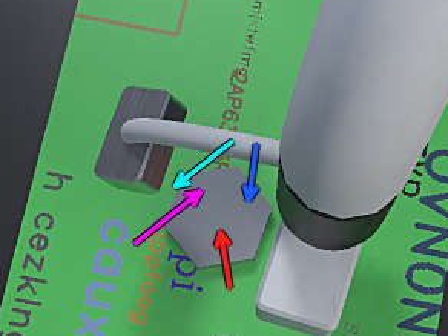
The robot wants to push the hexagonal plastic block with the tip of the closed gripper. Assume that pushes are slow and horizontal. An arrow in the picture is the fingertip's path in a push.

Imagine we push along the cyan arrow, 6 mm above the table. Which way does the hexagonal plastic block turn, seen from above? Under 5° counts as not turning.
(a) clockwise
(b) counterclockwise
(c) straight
b
